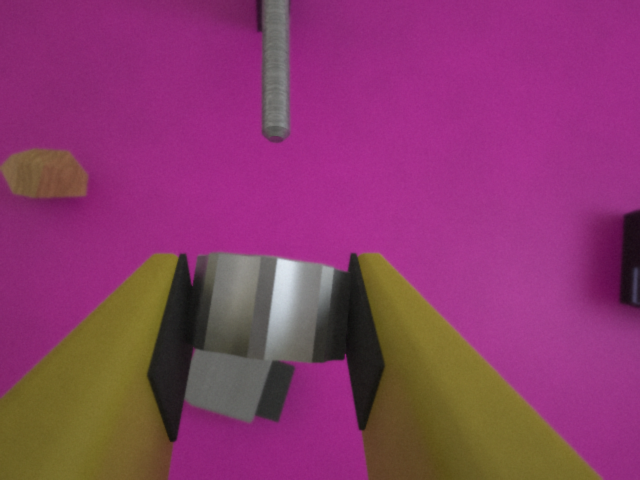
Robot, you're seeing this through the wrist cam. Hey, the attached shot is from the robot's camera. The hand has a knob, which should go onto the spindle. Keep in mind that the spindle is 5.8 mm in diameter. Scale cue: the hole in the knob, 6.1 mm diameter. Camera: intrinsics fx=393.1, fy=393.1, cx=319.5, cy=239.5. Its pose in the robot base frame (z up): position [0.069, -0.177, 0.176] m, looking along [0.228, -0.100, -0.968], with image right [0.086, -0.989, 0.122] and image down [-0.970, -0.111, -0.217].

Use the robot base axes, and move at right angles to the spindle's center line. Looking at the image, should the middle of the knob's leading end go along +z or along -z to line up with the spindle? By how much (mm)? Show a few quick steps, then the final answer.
Move right ≈ -0.1 mm, along [0.11, -0.99, 0.01]
Move farther from the camera ≈ 5.4 mm, along [0.00, -0.01, -1.00]
z: -0.1 × 0.01 + 5.4 × -1.0 = -5.4 mm
Answer: -z, 5.4 mm
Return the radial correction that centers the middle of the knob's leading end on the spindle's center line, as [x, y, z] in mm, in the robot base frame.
[0.0, 0.0, -5.4]
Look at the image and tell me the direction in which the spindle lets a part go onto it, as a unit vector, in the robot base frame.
[0.99, 0.11, 0.00]
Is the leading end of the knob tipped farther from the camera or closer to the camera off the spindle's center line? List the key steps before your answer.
If it were straight, the knob would be seen about 81° from end-on
It's seen about 84° from end-on
Its rear end leans 84 - 81 = 3° farther from the camera, so its leading end points closer to the camera
Answer: closer
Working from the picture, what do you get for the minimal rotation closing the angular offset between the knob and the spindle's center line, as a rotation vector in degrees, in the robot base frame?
[0, 3, 8]
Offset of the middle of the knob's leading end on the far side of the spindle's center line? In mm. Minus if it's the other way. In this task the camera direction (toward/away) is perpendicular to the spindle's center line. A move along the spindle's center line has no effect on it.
-5.4
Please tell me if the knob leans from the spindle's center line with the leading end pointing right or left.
right
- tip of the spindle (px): (275, 139)
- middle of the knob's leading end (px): (276, 265)
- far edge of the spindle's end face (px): (275, 143)
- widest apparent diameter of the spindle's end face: 15 px
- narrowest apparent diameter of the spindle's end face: 7 px
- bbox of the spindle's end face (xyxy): [268, 135, 283, 143]
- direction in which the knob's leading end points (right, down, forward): [0.11, -0.98, 0.17]
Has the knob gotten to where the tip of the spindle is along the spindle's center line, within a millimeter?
no
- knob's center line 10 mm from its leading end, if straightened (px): (276, 324)
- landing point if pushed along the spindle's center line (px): (276, 126)
